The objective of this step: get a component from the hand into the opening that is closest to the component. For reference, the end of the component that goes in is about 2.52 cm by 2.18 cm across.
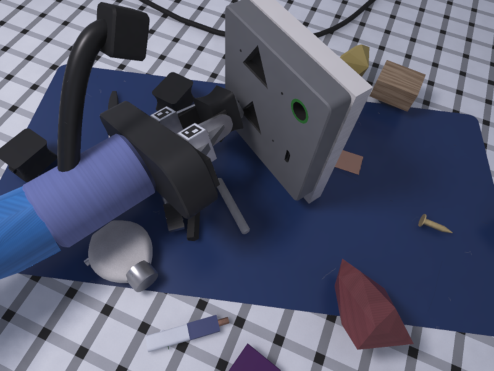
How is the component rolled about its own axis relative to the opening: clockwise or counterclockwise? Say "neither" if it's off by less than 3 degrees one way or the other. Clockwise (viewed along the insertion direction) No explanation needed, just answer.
counterclockwise
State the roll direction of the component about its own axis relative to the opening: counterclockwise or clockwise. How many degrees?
counterclockwise, 26 degrees
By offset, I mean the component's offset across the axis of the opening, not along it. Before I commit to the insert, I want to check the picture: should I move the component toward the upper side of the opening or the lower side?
Move it toward the lower side in the picture.
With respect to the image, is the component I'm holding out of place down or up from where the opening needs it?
up
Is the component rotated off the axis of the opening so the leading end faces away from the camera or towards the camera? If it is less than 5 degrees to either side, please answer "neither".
neither
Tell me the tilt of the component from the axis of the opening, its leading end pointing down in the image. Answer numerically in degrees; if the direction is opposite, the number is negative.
-4
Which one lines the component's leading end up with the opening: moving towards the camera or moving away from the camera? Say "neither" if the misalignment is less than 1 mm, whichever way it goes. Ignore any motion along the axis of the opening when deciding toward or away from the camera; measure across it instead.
towards
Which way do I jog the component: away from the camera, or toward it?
toward
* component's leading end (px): [235, 103]
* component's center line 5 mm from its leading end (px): [231, 106]
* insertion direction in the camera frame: [0.82, -0.48, 0.32]
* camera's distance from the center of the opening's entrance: 31.6 cm
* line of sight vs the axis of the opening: 66 degrees
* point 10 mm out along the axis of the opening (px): [241, 120]
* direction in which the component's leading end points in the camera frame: [0.77, -0.54, 0.34]
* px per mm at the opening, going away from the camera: 0.5
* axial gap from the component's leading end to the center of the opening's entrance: 4.0 mm
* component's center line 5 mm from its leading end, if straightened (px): [230, 106]
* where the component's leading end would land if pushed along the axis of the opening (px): [239, 101]
